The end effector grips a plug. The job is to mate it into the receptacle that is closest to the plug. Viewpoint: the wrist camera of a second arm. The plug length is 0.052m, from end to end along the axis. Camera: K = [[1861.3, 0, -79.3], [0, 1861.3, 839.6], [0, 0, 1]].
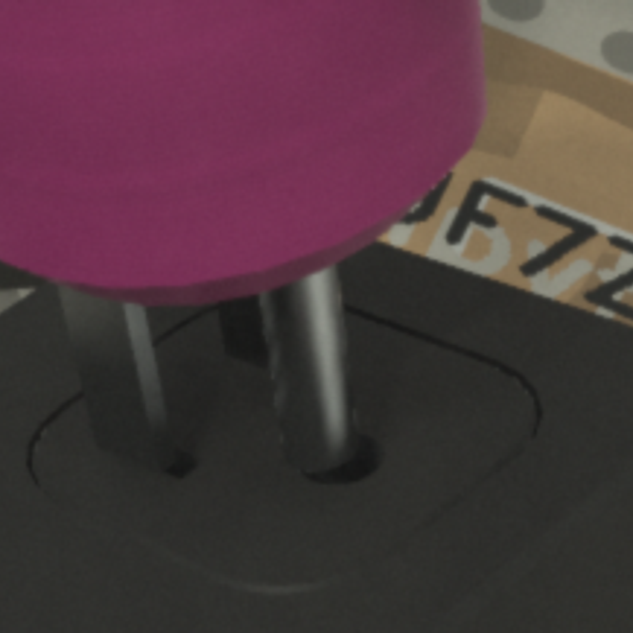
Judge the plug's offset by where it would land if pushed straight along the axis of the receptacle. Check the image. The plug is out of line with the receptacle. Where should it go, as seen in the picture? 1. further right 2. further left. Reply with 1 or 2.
1
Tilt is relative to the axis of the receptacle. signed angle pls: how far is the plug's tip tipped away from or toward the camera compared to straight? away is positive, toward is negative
-3°
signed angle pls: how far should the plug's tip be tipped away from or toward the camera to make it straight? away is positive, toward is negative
+3°
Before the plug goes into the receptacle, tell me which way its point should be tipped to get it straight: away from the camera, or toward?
Away
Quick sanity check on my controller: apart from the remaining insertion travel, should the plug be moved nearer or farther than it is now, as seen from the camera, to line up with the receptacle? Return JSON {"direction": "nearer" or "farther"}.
{"direction": "farther"}
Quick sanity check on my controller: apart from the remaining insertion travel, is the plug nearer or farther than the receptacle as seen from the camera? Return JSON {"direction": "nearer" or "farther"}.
{"direction": "nearer"}
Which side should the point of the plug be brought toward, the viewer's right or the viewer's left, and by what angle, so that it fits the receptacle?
The viewer's left, 3°
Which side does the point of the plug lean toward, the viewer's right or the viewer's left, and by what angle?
The viewer's right, 3°
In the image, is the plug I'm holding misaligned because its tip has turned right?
Yes
